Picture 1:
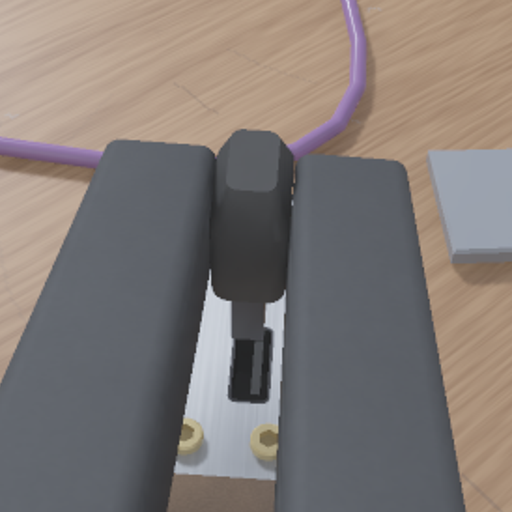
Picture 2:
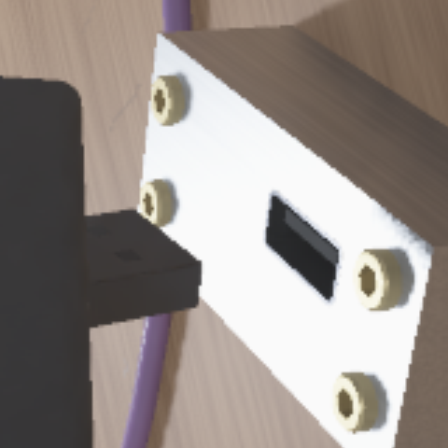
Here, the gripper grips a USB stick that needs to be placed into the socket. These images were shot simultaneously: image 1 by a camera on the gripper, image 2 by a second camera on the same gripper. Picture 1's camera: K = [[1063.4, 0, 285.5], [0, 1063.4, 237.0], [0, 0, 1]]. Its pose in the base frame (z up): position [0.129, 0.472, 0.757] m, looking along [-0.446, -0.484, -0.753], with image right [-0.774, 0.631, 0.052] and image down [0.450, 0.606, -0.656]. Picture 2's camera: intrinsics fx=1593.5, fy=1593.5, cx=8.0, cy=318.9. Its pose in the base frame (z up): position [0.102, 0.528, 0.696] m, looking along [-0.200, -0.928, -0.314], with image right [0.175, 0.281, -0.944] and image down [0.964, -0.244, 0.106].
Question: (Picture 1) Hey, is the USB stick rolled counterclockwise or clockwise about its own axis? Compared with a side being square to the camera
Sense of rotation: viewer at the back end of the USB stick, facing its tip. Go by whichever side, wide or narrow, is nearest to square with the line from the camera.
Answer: Clockwise
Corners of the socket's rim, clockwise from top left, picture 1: (237, 327), (271, 330), (266, 401), (230, 399)
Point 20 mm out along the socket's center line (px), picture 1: (255, 279)
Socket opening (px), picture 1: (251, 363)
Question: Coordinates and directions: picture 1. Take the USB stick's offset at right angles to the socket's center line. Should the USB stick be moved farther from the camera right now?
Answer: No
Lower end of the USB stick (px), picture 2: (166, 256)
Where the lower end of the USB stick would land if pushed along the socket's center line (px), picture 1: (248, 353)
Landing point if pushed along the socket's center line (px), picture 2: (290, 243)
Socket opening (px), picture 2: (301, 246)
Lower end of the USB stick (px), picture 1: (250, 302)
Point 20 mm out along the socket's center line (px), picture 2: (95, 267)
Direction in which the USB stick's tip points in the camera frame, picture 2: [0.90, -0.17, 0.41]
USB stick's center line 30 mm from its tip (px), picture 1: (253, 173)
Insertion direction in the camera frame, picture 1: [-0.05, 0.66, 0.75]
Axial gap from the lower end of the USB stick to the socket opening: 12.4 mm
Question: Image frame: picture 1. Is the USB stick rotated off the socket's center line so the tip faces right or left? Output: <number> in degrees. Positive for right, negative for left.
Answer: 1
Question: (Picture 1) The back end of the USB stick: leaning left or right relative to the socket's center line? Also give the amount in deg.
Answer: Left, 1 deg
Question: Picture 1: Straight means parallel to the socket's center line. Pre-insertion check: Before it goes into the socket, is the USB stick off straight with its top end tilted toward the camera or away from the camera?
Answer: Its top end is tilted 7° toward the camera.
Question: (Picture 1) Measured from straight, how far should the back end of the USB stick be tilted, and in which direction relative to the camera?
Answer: 7°, away from the camera
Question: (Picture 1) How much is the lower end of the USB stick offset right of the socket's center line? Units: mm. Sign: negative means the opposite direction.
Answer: -0.5
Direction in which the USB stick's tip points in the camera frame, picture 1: [-0.04, 0.56, 0.83]
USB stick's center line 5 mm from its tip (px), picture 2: (117, 265)
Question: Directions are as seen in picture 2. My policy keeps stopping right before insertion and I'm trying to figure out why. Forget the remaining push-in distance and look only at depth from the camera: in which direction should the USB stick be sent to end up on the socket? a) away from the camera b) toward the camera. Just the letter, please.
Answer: b
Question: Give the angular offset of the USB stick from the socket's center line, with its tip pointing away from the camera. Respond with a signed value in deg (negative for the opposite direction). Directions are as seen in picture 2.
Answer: 6
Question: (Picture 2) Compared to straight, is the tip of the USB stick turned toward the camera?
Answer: No
